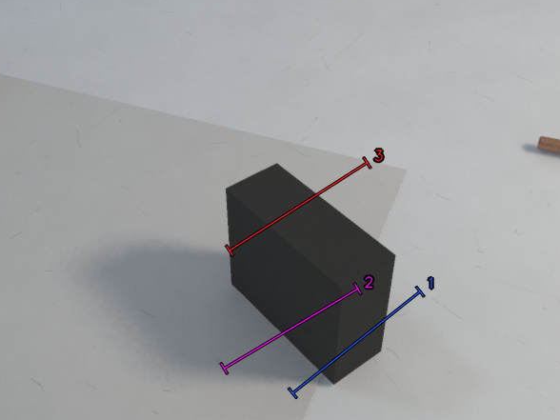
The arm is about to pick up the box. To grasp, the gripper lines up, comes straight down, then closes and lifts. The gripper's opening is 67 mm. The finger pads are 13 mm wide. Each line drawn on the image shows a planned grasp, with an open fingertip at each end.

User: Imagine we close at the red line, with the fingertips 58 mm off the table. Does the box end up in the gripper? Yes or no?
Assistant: No
